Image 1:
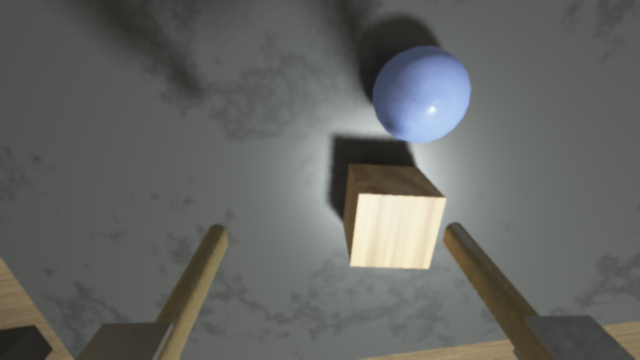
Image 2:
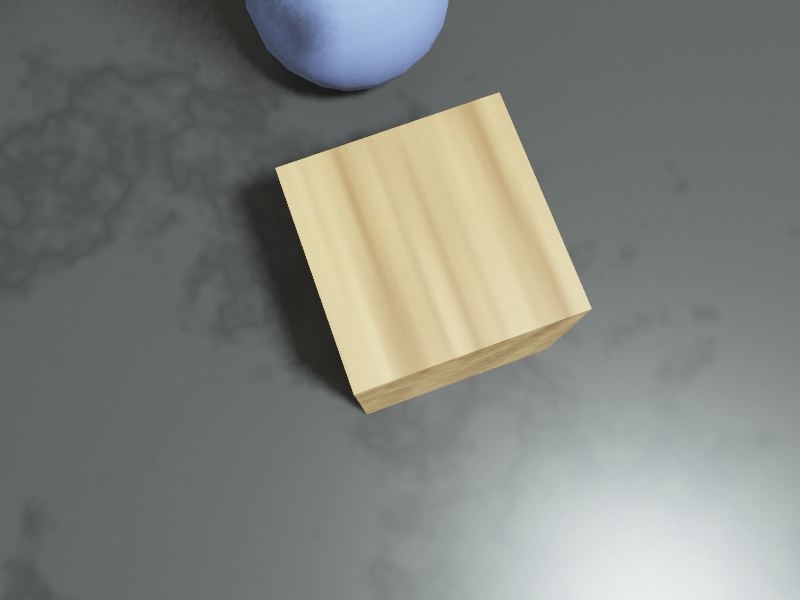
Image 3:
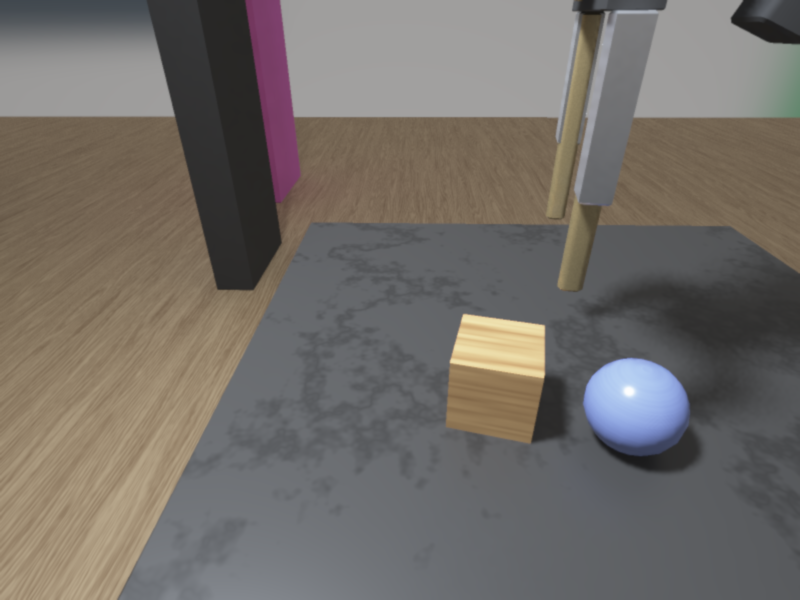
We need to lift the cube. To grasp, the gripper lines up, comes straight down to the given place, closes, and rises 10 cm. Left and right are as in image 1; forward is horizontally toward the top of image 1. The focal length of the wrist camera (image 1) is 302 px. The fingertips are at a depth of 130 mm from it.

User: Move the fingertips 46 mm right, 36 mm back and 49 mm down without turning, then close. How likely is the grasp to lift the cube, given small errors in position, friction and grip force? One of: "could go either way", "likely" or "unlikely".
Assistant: could go either way

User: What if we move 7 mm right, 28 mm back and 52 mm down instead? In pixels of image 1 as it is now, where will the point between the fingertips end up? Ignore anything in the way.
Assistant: (340, 224)

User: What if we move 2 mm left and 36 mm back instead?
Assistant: (331, 297)
